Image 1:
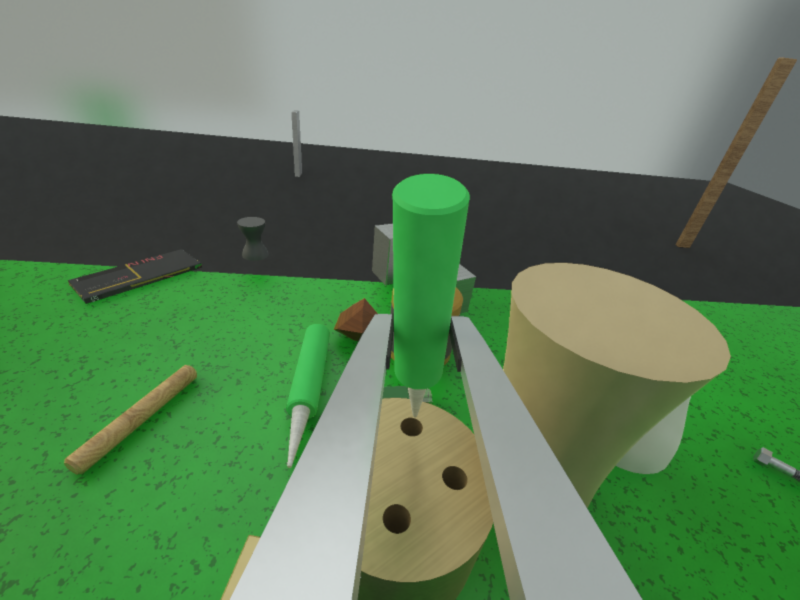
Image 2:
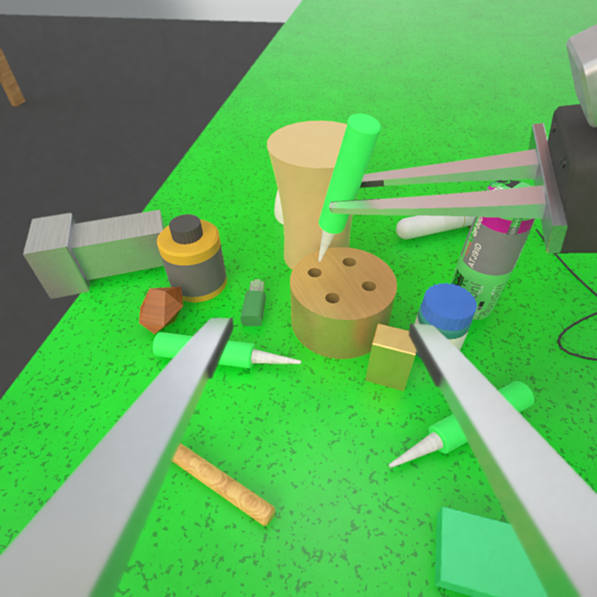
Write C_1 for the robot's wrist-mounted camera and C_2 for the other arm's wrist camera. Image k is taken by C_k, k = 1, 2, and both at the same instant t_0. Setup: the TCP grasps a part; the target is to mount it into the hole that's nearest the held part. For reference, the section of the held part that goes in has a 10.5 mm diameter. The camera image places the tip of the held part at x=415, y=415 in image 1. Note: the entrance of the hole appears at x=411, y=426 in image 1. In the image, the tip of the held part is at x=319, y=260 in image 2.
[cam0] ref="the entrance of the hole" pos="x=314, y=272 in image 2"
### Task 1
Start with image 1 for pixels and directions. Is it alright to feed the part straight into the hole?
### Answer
No. Swing the part's upper end 3° right and 13° away from the camera, pivoting on its tip. Move the part 1 mm left and 3 mm away from the camera. Then slide it straight in.
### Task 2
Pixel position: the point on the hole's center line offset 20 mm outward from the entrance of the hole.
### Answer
x=416, y=398
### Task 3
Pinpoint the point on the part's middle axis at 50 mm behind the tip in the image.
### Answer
x=419, y=348
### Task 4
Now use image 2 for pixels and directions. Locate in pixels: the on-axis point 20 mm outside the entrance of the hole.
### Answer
x=315, y=252
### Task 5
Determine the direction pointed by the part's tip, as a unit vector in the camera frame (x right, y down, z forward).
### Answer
[-0.18, 0.58, 0.79]
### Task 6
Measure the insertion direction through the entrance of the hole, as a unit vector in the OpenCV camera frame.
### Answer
[0.01, 0.69, 0.72]
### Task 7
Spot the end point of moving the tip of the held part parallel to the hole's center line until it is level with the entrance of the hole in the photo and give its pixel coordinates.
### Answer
x=319, y=273
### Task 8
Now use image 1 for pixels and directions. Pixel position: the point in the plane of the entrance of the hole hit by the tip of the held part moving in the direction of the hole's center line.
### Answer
x=411, y=433
